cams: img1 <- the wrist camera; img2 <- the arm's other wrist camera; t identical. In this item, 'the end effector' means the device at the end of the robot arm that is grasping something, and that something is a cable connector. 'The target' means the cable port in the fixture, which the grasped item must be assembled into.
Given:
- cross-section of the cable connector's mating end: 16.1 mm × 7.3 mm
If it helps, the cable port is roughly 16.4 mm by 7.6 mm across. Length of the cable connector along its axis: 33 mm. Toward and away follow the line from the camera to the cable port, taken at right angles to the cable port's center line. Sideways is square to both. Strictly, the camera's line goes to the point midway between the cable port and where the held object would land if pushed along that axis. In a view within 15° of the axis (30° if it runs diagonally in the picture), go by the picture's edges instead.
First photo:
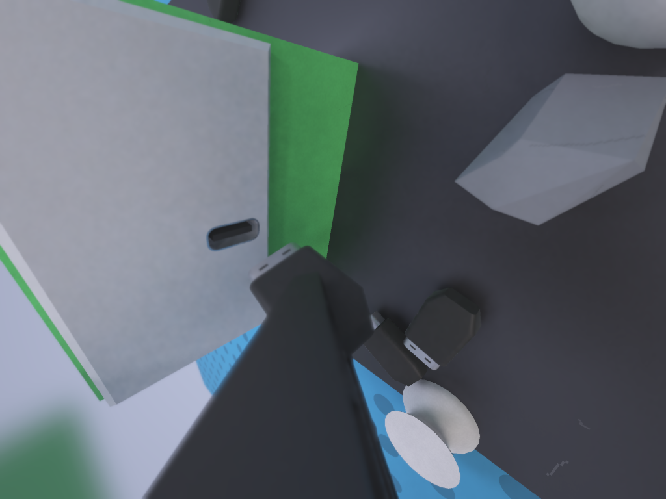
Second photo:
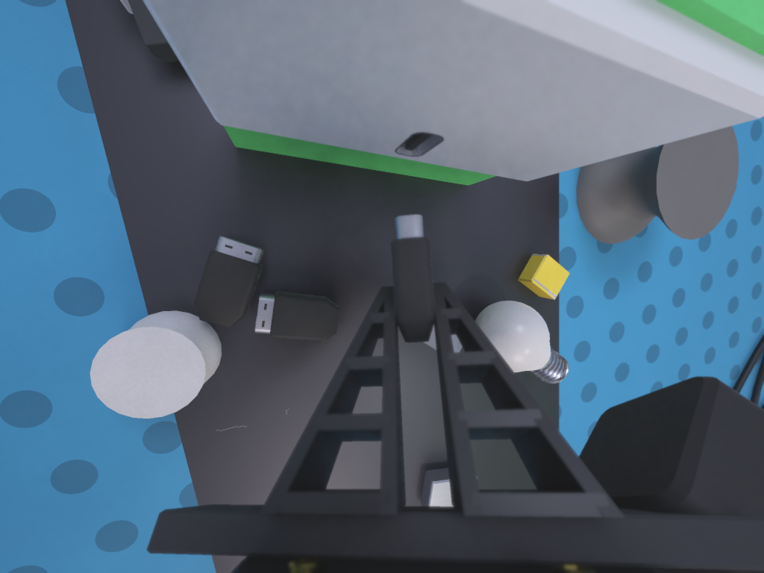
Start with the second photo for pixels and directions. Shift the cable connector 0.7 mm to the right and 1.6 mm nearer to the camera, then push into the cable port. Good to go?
No. Tilt the cable connector's back end 8.7° to the left and 6.7° further from the camera, pivoting on its tip. Roll it 23.4° clockwise, as seen from its back end. Then make that move, and guide it straight in.
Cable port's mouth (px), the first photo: [234, 234]
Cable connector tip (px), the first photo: [275, 263]
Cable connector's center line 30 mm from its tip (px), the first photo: [342, 335]
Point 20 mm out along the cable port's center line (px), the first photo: [270, 266]
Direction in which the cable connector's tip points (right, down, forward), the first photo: [-0.59, -0.43, 0.68]
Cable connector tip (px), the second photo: [408, 221]
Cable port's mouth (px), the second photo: [417, 145]
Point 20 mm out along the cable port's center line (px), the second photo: [411, 221]
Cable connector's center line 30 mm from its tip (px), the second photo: [415, 328]
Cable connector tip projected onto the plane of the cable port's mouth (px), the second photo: [414, 147]
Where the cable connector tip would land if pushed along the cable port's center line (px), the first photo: [240, 233]
